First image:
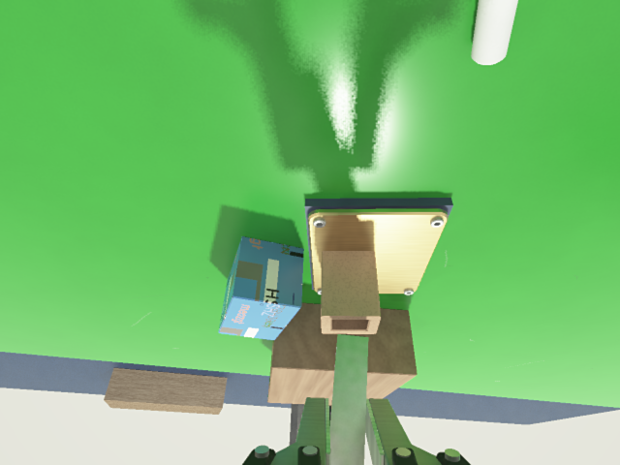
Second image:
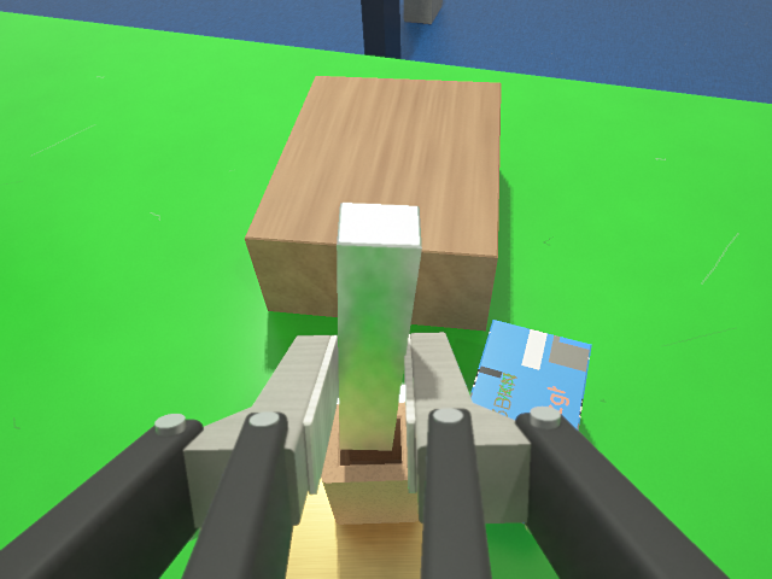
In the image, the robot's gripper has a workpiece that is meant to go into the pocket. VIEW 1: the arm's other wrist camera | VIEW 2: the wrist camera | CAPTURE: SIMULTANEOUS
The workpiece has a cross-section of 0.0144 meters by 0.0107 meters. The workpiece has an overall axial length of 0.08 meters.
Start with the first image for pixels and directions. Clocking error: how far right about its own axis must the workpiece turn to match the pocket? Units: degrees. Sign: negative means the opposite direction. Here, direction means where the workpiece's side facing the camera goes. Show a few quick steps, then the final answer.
Across its tip, its midline runs from (338, 336) to (366, 339)
Matched to the pocket, that would run from (338, 337) to (366, 339)
So it's rolled about 1° right
Answer: -1
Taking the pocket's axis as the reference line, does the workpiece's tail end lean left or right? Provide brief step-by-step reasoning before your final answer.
Tip at (352, 338)
30 mm back along its center line: (348, 406)
If it were straight, that would be at (355, 406)
The difference has a component of 6.7 px left
At about 2.31 px/mm, that's 6.7 / 2.31 = 2.9 mm
Its tail end leans asin(2.9 / 30) = 6° that way, so its tip points right
Answer: left
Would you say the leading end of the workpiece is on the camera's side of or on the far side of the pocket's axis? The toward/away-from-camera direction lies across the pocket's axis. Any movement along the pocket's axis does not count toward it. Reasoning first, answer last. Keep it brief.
The first image: tip at (352, 338), pocket at (349, 325)
The second image: tip at (366, 432), pocket at (370, 440)
Let g be the gap along the axis, d the offset away from the first image's camera, and s the offset to the right in the first image
s ≈ 1.0 mm
In the first image it looks 6.0 mm out along the axis: 0.94 g + 0.35 d = 6.0
In the second image it looks 2.3 mm out along the axis: 0.43 g + 0.9 d + 0.06 s = 2.3
Solving: g = 6.6 mm, d = -0.7 mm
Answer: camera's side
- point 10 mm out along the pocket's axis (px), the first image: (350, 345)
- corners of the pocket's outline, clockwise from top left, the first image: (331, 320), (369, 320), (366, 330), (331, 330)
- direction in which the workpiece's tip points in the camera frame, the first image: [0.11, -0.82, 0.56]
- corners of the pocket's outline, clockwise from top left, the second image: (341, 419), (400, 417), (402, 462), (339, 464)
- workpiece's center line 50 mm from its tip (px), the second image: (373, 326)
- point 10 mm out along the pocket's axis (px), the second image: (368, 424)
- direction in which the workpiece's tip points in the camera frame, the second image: [-0.06, 0.65, 0.75]
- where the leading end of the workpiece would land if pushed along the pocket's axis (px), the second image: (367, 443)
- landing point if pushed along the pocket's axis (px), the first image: (351, 324)
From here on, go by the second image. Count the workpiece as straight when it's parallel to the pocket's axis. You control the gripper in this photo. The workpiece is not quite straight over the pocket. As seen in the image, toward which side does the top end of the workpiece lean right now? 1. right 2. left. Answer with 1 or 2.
1
